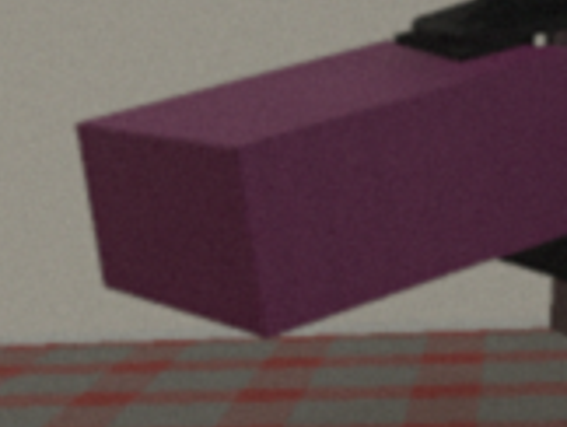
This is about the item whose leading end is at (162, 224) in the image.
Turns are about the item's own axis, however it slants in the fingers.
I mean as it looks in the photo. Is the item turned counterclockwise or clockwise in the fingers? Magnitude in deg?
counterclockwise, 9 degrees
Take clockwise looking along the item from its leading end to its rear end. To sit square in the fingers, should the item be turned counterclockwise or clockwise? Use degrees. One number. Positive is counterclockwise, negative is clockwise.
-9
